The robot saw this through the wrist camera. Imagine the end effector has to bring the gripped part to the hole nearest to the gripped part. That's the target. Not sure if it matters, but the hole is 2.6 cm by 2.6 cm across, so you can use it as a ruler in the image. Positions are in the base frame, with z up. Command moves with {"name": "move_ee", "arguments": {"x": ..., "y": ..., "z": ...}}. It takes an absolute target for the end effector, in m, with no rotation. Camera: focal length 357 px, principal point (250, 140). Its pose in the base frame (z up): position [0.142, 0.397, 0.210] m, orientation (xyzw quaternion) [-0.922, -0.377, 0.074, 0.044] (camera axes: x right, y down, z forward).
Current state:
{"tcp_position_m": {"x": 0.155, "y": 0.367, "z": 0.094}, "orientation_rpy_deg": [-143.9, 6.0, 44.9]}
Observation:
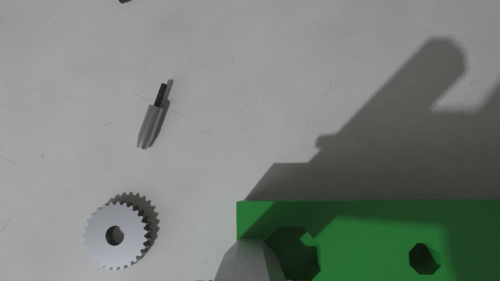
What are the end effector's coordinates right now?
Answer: {"x": 0.155, "y": 0.367, "z": 0.094}
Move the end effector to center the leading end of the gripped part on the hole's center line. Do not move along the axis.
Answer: {"name": "move_ee", "arguments": {"x": 0.165, "y": 0.382, "z": 0.094}}
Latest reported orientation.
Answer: [-143.9, 6.0, 44.9]
